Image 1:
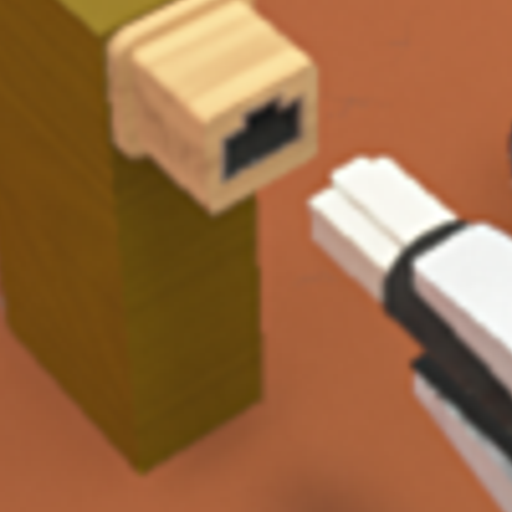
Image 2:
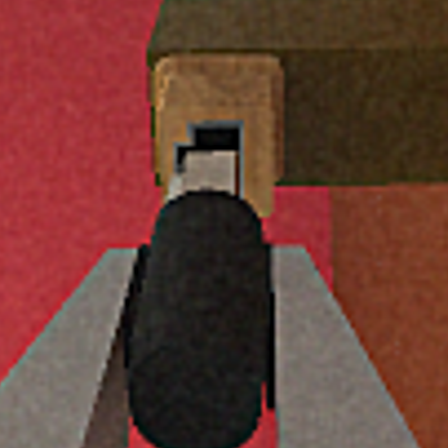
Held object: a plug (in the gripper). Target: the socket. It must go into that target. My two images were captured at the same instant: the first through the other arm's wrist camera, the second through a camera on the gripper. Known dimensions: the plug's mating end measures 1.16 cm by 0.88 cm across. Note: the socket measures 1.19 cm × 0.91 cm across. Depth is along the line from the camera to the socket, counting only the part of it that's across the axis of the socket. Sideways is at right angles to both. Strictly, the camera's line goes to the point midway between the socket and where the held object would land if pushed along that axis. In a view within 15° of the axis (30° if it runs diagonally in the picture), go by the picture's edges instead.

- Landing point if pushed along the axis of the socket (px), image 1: (275, 131)
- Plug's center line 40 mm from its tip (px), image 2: (199, 354)
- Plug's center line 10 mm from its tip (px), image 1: (398, 242)
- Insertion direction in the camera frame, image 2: [0.02, -0.52, 0.85]
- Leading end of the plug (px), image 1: (347, 196)
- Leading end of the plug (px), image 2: (213, 191)
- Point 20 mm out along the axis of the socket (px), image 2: (211, 222)
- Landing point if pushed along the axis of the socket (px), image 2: (216, 150)
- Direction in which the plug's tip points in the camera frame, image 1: [-0.66, -0.49, 0.57]
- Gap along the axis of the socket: 14.7 mm
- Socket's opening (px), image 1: (262, 138)

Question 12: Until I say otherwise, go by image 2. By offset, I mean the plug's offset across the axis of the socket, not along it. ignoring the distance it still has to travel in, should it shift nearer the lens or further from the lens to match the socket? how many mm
further from the lens, 2.0 mm
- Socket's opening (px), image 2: (216, 163)
